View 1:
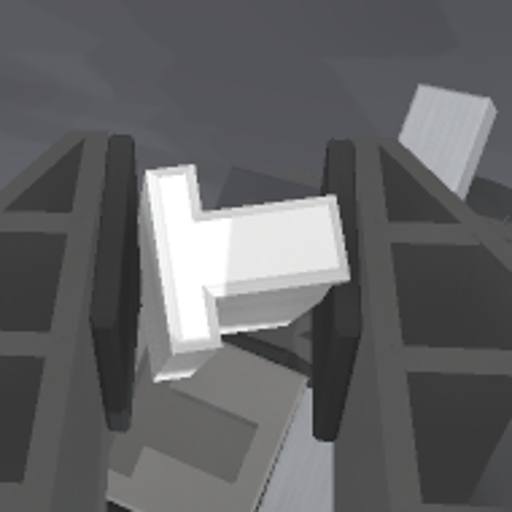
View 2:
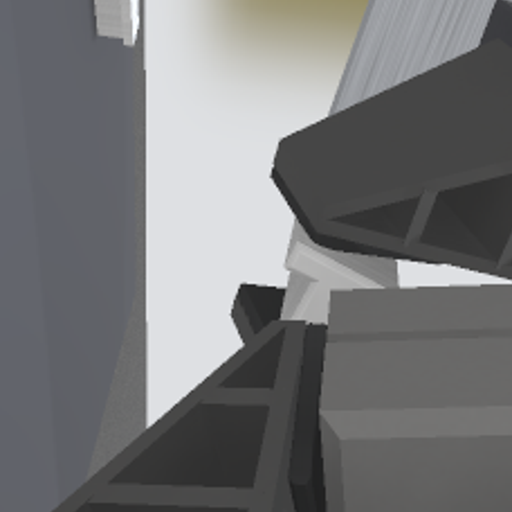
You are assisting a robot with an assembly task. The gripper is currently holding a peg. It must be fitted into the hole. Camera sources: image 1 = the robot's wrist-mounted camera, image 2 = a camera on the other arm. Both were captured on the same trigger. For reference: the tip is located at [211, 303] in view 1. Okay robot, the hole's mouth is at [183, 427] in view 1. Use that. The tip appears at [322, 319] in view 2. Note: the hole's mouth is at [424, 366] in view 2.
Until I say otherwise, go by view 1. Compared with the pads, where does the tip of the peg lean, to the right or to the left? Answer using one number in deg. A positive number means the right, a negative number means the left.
-6
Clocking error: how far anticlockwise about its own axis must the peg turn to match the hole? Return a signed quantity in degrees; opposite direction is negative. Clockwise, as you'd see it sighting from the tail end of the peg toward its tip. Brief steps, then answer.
Across its tip, its midline runs from [151, 311] to [271, 295]
Matched to the hole, that would run from [155, 279] to [267, 328]
So it's rolled about 31° anticlockwise
Answer: -31
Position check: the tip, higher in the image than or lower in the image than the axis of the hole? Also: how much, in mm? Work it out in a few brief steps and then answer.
Tip at [211, 303], hole at [183, 427]
Gap along the axis ≈ 8.0 mm
Pushed straight in, it lands at [211, 316]
Its miss has a component of 110.2 px toward the top of the picture
Scale that way ≈ 10.29 px/mm
Offset = 110.2 / 10.29 = 10.7 mm
Answer: Higher, 10.7 mm
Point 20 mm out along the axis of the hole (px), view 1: [176, 413]
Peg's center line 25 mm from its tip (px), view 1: [246, 255]
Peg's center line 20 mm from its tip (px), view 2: [327, 262]
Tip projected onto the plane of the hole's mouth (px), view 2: [318, 355]
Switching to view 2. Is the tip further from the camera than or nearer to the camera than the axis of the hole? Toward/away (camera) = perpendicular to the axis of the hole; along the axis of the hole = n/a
Nearer
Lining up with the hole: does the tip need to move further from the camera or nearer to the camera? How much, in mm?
Further, 1.1 mm
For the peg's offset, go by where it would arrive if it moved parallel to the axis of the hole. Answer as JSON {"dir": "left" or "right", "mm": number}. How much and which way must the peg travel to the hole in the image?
{"dir": "right", "mm": 11.0}
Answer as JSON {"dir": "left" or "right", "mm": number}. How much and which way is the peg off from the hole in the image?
{"dir": "left", "mm": 11.0}
